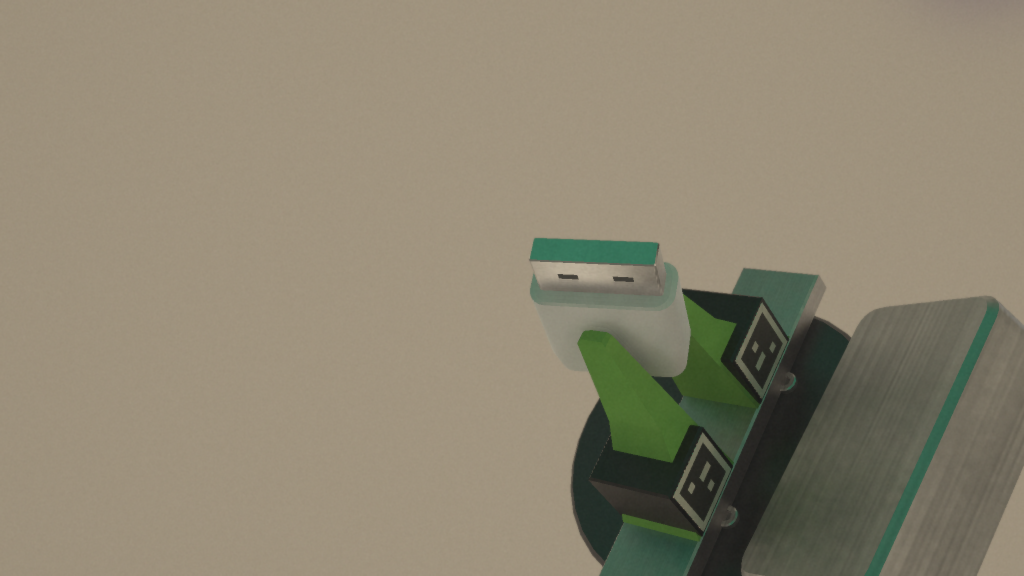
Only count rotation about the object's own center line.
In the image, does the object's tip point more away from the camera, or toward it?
Toward

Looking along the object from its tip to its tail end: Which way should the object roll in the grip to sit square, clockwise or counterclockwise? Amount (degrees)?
Clockwise, 16.0°
